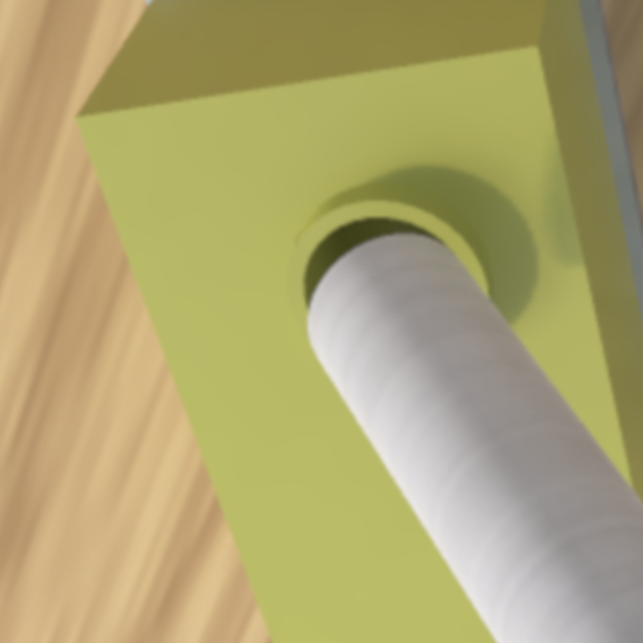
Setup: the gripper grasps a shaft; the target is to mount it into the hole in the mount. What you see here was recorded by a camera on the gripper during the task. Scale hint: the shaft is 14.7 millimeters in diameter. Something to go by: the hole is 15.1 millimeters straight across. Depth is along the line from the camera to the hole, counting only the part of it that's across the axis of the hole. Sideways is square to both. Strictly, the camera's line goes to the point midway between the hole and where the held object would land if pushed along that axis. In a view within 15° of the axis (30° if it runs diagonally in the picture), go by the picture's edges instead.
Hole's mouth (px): (387, 295)
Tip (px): (391, 311)
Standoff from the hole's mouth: 8.8 mm
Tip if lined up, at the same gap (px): (374, 343)
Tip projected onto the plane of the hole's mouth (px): (404, 264)
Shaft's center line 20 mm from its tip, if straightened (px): (356, 433)
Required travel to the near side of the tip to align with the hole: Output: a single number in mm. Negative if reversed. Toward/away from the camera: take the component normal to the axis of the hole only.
-3.4
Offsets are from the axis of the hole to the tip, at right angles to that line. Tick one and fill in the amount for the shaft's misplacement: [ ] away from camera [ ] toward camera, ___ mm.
Toward camera, 3.4 mm
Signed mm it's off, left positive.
-0.6 mm
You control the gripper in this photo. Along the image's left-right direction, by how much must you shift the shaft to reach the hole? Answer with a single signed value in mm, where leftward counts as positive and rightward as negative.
+0.6 mm
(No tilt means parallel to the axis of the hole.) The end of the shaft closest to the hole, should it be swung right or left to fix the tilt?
It should be swung right.
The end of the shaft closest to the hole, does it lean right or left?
It leans left.
